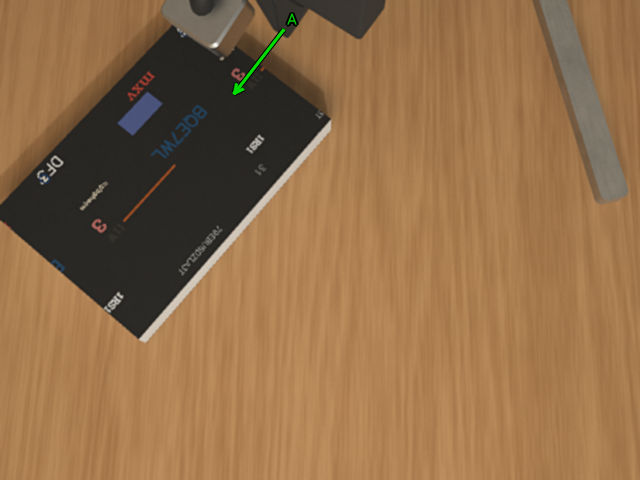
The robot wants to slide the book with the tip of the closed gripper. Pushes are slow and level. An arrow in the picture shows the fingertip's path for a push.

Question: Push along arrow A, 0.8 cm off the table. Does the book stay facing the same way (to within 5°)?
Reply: Yes.
